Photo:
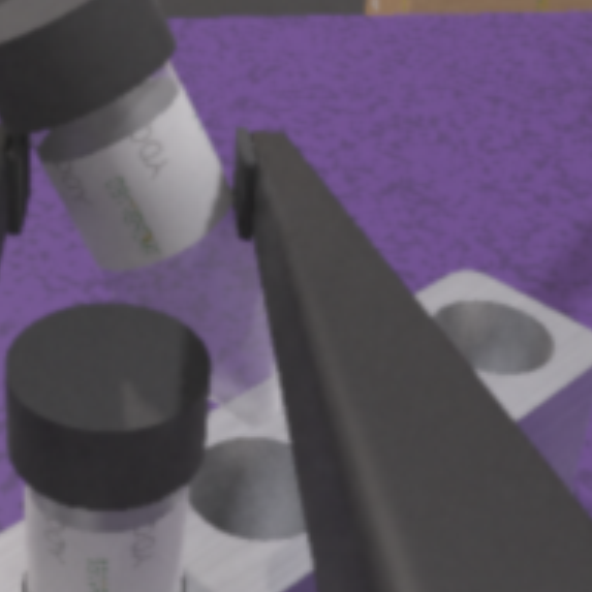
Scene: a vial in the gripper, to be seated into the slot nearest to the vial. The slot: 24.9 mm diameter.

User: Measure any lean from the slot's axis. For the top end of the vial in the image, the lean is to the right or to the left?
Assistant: left

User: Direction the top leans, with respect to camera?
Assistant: Away from the camera.

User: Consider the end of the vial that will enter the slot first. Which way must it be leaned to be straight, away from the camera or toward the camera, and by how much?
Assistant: Away from the camera, 2°

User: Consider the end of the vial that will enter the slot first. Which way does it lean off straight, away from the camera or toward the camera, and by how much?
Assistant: Toward the camera, 2°
